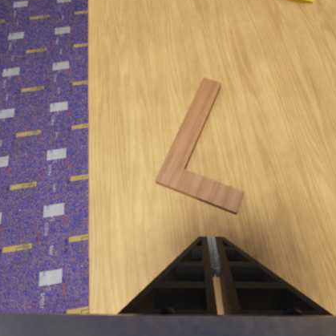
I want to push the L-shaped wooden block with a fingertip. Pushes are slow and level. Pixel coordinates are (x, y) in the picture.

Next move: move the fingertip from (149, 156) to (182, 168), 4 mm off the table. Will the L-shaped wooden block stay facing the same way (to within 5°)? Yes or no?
No
